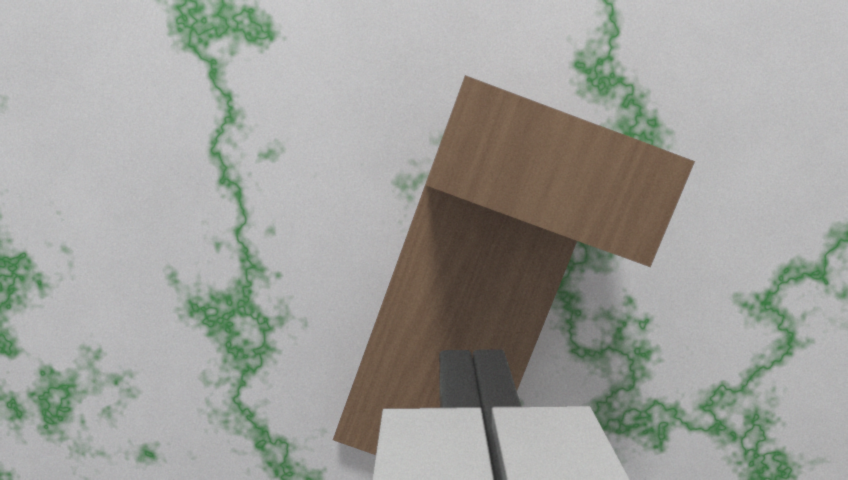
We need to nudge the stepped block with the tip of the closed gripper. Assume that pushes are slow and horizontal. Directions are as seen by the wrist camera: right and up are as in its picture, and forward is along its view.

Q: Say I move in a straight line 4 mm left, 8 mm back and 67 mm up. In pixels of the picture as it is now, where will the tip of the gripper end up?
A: (458, 109)

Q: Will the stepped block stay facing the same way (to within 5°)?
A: No.
